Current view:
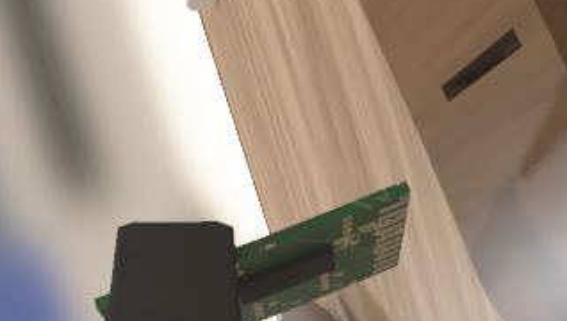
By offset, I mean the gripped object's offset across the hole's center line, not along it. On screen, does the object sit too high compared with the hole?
No
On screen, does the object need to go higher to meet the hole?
Yes
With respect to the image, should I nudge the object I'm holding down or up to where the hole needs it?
up
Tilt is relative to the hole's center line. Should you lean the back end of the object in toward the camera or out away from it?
toward
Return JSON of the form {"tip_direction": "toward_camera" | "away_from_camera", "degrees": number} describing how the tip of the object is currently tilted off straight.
{"tip_direction": "toward_camera", "degrees": 6}
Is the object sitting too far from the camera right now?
Yes
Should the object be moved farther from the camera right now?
No
